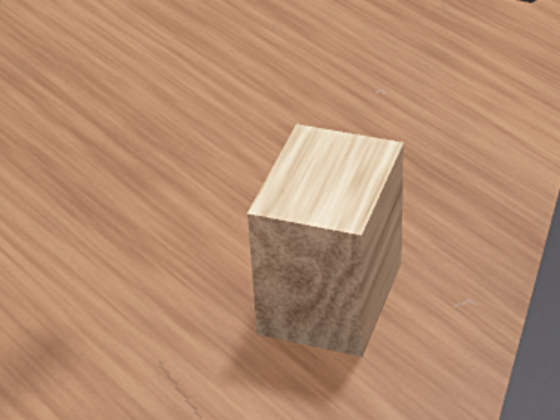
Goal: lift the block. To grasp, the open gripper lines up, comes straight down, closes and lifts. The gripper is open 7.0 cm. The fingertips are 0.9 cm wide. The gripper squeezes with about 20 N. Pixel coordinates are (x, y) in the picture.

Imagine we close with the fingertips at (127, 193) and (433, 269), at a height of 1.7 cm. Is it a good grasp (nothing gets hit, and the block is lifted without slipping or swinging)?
Yes.
